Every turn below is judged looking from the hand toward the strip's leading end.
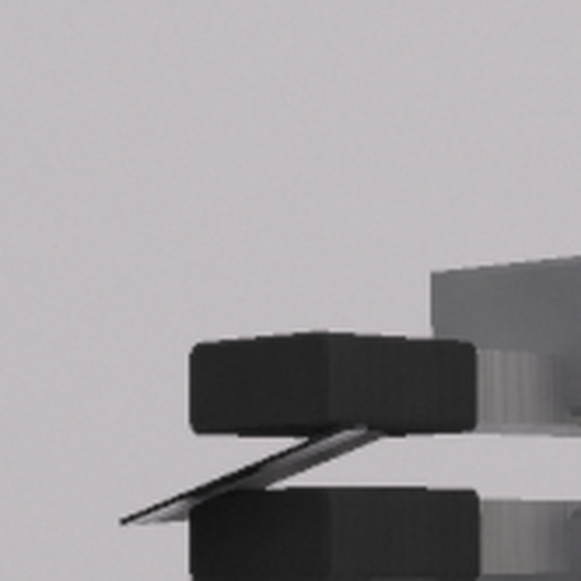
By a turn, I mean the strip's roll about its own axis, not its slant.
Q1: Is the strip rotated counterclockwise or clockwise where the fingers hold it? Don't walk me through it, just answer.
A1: Clockwise
